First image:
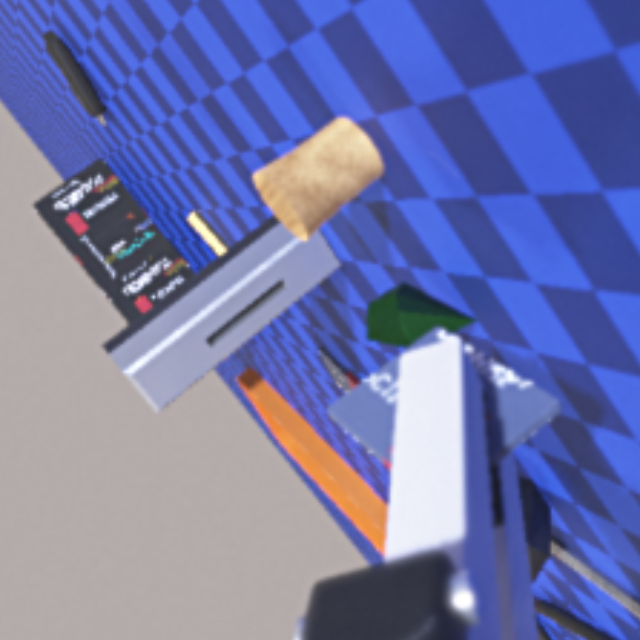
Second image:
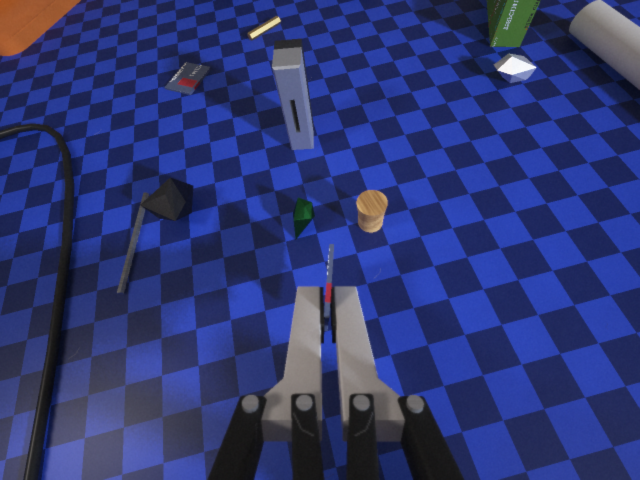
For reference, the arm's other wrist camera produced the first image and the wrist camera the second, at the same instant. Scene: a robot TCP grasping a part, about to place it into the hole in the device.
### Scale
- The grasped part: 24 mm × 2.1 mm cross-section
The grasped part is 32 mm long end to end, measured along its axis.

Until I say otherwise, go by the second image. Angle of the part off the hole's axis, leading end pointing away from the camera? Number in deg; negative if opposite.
0
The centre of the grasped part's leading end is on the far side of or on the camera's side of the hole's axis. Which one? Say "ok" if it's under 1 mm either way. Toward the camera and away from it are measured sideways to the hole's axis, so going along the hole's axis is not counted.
camera's side
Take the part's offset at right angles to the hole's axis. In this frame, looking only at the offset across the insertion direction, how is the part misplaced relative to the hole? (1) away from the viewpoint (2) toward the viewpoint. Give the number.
2
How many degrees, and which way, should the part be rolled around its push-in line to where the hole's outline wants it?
6° counterclockwise.
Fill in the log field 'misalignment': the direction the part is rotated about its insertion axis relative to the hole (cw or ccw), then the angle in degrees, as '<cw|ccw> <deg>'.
cw 6
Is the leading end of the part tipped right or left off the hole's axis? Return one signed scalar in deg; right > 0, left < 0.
4
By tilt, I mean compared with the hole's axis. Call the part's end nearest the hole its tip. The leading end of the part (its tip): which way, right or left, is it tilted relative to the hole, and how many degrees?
Right, 4°
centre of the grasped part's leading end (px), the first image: (384, 370)
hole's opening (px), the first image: (247, 312)
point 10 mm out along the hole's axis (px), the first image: (262, 323)
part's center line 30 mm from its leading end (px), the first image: (492, 449)
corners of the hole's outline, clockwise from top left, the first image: (205, 339), (282, 278), (287, 286), (211, 347)
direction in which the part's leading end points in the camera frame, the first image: [-0.56, -0.27, 0.78]
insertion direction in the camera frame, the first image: [-0.53, -0.21, 0.82]
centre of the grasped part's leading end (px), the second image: (330, 255)
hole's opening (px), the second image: (295, 117)
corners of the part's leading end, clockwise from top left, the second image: (329, 243), (334, 243), (331, 265), (327, 264)
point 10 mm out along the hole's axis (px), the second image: (294, 129)
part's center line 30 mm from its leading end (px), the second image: (326, 320)
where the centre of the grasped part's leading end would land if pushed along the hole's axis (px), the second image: (328, 115)
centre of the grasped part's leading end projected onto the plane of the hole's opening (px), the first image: (207, 252)
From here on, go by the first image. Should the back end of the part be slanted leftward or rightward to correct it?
It should be slanted leftward.
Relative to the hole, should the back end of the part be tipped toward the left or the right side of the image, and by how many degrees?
Toward the left side, 2 degrees
